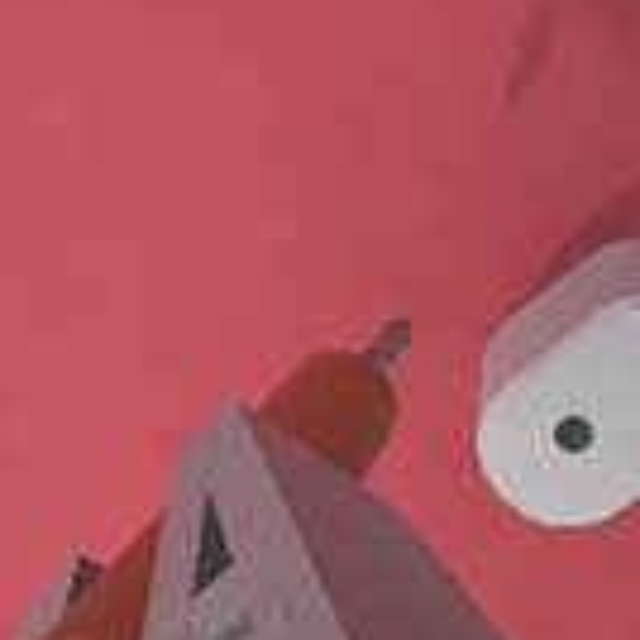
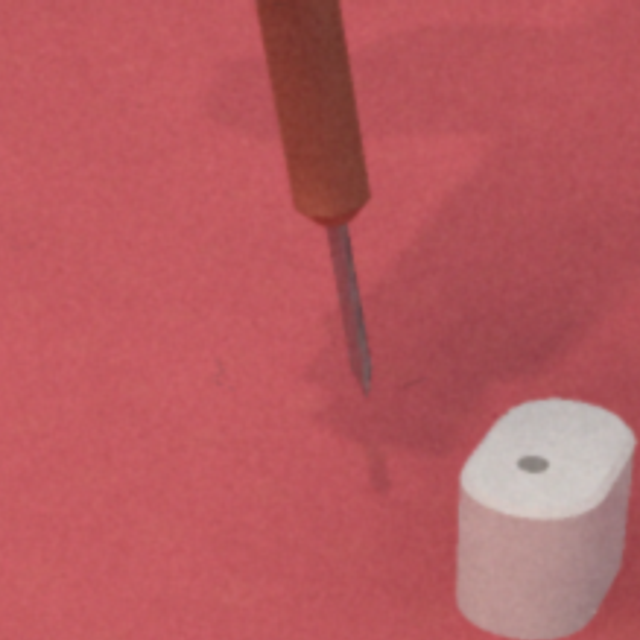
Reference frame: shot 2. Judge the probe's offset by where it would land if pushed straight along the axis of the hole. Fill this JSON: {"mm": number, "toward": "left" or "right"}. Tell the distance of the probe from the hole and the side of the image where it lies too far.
{"mm": 18.0, "toward": "left"}
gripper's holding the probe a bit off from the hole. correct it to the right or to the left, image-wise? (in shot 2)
to the right
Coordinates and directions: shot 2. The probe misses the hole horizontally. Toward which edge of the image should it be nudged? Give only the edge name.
right
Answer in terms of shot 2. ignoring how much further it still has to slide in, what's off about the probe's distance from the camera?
it's too far
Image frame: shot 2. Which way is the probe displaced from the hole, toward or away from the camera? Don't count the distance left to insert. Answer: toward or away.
away
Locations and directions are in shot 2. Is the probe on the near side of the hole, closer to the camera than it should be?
No
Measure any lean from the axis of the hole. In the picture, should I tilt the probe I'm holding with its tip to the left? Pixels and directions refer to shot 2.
Yes
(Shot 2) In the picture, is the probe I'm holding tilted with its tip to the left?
No
